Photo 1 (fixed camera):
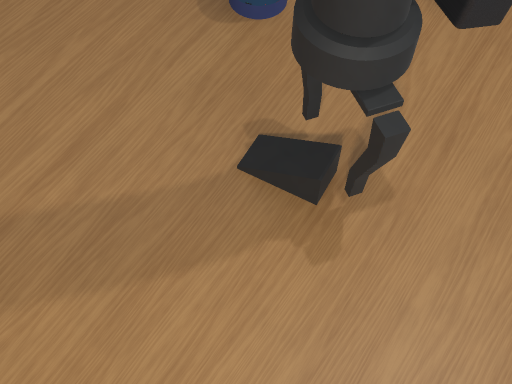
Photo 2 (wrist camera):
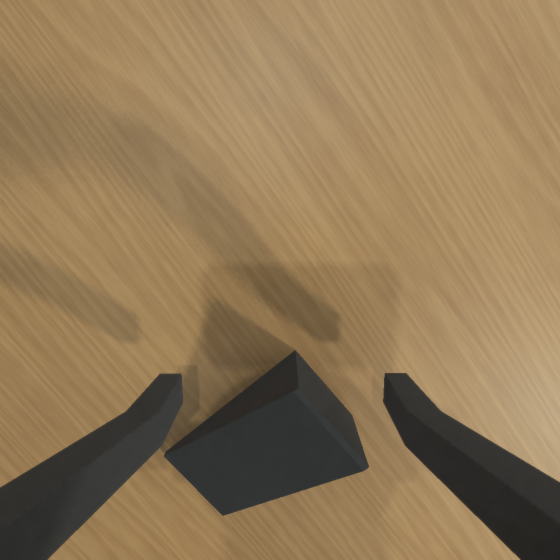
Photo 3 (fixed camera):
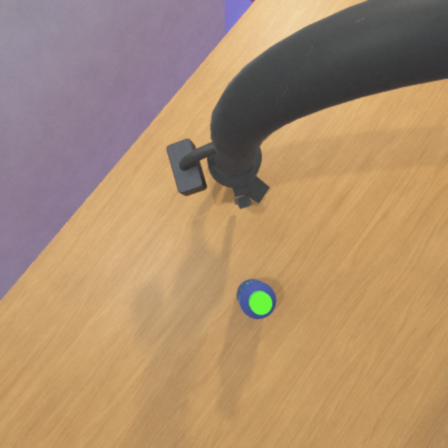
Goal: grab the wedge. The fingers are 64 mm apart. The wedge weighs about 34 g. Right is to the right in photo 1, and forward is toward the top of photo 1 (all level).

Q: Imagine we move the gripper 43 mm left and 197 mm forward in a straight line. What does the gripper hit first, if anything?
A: The wedge
